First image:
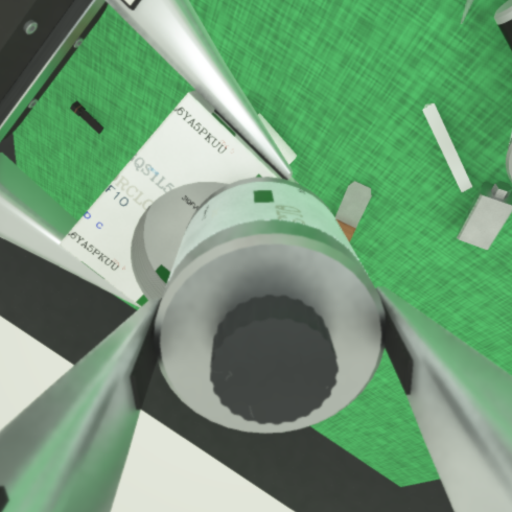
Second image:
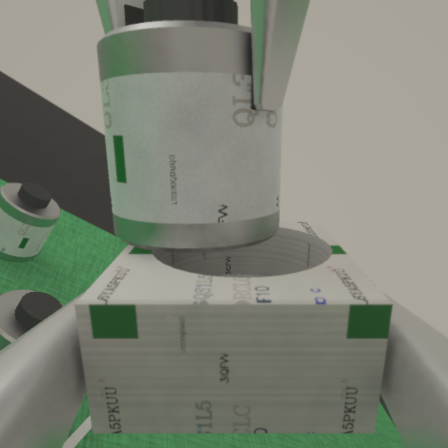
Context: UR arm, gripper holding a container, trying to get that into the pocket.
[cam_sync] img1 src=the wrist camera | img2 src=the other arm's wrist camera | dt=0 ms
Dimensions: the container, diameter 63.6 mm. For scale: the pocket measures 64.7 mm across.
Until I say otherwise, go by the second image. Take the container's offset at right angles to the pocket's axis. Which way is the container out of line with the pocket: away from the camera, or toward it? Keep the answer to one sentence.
It is out of line away from the camera.
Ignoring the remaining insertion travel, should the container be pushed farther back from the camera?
No.
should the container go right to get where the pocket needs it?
yes
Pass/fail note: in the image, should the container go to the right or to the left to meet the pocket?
To the right
